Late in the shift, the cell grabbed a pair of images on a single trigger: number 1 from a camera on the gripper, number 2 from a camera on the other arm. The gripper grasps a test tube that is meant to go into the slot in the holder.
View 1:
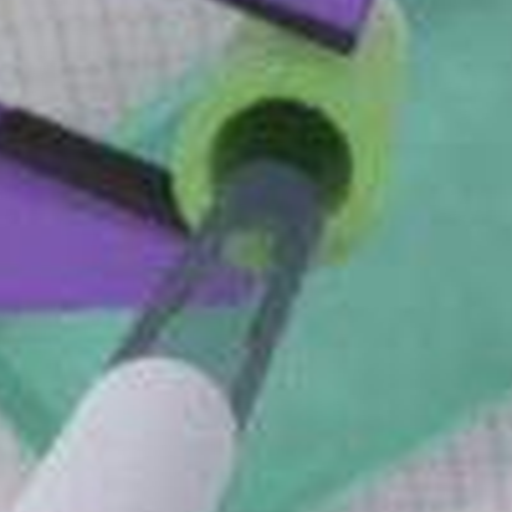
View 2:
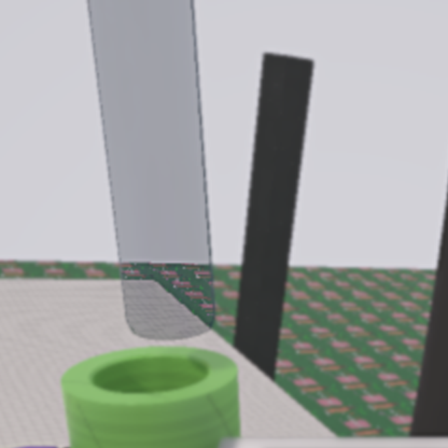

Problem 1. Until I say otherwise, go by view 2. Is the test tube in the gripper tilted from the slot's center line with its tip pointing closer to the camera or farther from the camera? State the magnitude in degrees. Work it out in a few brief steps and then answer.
If it were straight, the test tube would be seen about 74° from end-on
It's seen about 72° from end-on
Its rear end leans 74 - 72 = 2° closer to the camera, so its tip points farther from the camera
Answer: farther, 2°
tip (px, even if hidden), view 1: (270, 214)
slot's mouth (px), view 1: (280, 170)
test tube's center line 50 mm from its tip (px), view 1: (158, 431)
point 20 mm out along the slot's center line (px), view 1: (257, 238)
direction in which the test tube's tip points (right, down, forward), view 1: [0.04, -0.34, 0.94]
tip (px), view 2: (172, 327)
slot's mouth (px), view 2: (150, 372)
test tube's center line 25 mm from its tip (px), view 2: (143, 25)
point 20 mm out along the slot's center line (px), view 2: (128, 148)
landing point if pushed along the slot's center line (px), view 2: (176, 370)
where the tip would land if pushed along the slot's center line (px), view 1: (275, 200)
